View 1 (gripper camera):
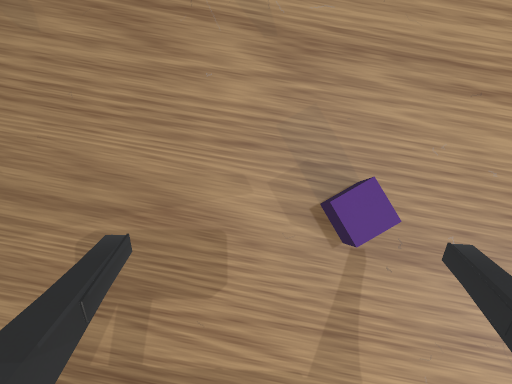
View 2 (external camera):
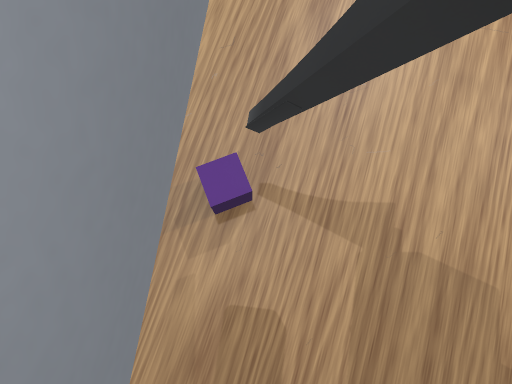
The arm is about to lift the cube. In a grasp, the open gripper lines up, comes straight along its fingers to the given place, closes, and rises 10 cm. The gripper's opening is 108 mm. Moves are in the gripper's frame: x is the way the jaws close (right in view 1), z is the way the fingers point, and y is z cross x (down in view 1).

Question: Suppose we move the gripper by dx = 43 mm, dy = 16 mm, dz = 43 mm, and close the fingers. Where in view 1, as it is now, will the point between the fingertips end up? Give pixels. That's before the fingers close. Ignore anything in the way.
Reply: (366, 225)

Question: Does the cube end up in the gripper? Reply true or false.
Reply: true
